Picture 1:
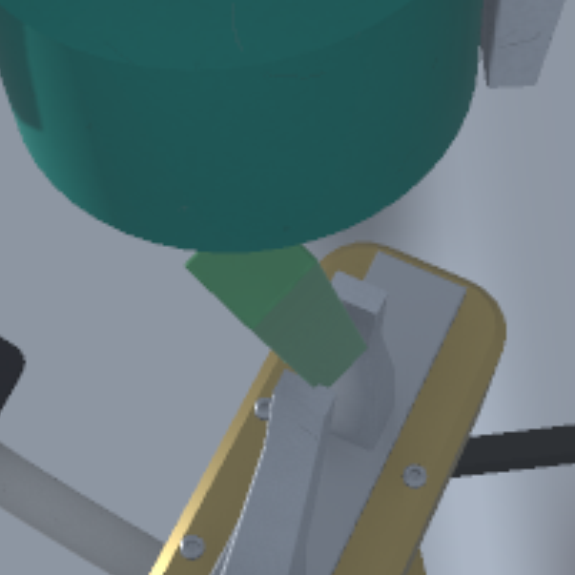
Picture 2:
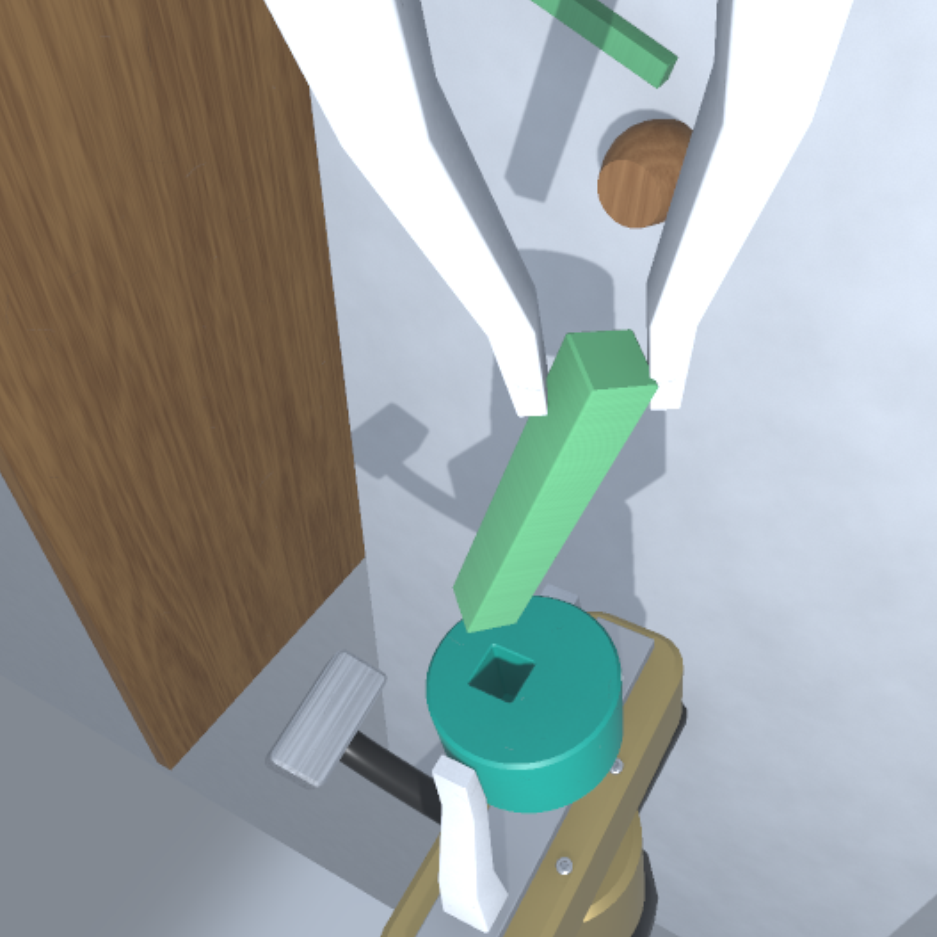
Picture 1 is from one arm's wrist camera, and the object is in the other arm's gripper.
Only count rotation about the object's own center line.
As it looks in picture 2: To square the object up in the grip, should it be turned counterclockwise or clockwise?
Clockwise

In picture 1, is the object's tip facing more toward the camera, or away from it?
Toward

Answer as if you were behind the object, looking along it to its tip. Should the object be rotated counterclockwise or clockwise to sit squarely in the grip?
Clockwise

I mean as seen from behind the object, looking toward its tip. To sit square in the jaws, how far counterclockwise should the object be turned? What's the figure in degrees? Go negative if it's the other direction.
-20
